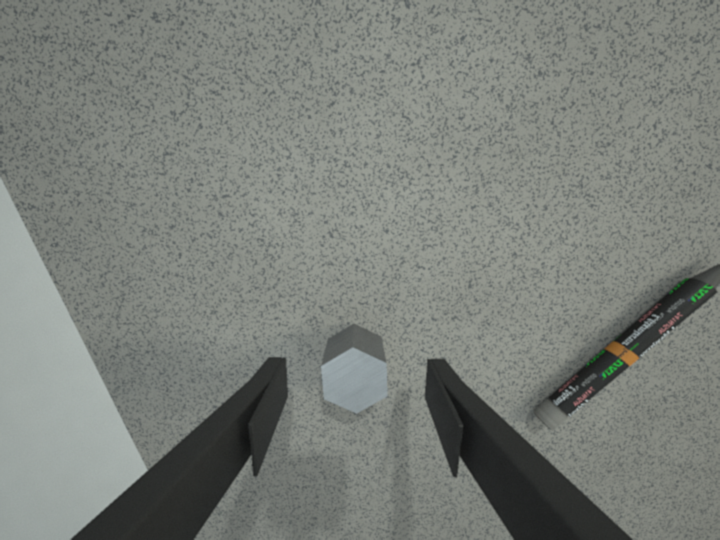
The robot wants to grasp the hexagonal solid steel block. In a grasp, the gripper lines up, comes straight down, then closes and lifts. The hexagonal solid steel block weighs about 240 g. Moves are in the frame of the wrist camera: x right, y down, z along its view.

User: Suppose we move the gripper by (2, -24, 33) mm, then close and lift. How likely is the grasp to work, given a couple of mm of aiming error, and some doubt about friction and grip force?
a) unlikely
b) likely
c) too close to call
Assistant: a
